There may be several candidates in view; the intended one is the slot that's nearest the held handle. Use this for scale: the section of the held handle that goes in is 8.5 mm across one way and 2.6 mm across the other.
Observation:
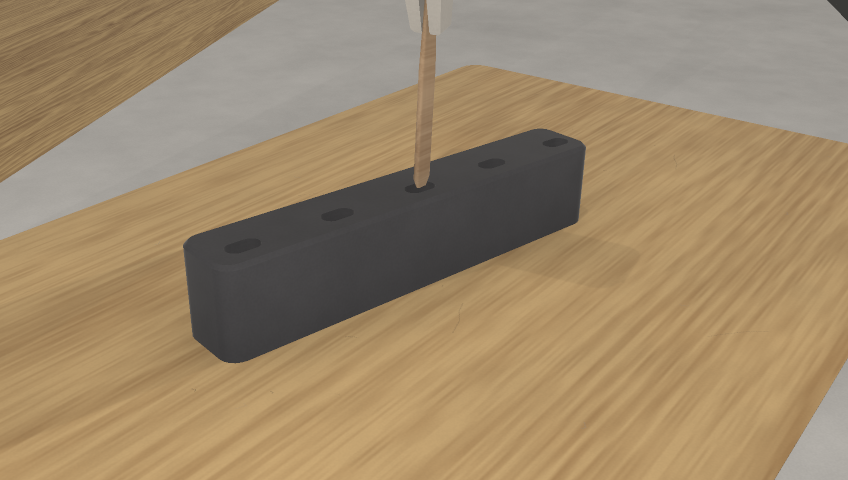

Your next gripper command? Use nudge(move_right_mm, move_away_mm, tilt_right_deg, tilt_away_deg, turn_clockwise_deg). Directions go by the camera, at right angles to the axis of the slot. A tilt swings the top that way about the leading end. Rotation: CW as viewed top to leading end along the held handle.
nudge(-0.5, 2.2, -2, 2, 9)
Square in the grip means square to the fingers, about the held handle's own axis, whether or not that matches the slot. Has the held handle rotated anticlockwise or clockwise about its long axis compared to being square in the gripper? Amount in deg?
Clockwise, 13°
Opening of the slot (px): (419, 187)
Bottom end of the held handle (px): (421, 185)
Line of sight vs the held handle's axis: 65°
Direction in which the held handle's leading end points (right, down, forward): [-0.05, 0.88, 0.47]
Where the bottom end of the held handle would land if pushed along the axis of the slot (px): (421, 189)
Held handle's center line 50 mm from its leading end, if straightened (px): (423, 63)
